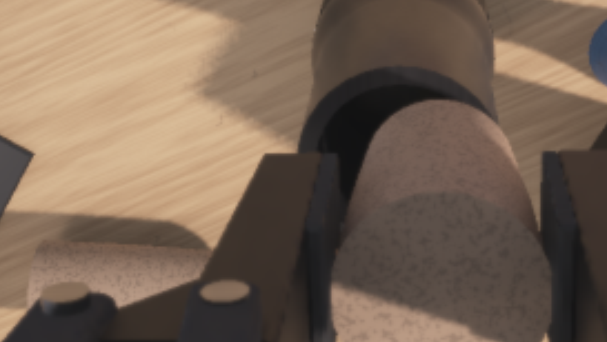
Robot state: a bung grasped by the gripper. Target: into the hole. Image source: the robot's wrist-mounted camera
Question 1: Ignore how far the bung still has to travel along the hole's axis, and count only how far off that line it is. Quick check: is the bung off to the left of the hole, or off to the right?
It's off to the right.
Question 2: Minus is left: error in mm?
6 mm
